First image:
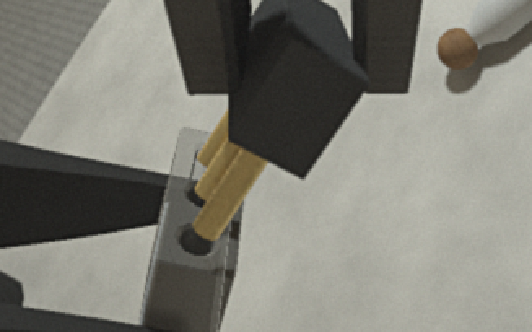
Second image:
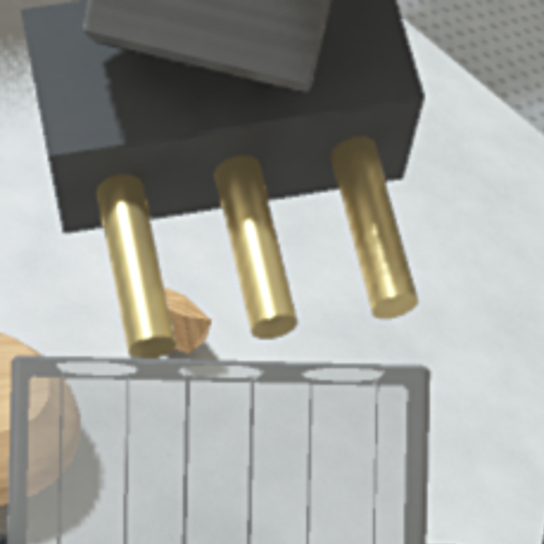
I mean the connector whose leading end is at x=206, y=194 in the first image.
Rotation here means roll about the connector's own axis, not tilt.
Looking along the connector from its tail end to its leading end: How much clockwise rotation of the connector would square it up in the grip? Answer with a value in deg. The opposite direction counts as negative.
+9
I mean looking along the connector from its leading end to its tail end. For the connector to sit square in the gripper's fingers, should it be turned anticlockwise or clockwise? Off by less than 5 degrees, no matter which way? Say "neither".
anticlockwise
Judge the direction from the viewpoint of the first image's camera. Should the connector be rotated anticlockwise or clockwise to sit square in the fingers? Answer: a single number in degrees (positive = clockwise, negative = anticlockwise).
+9
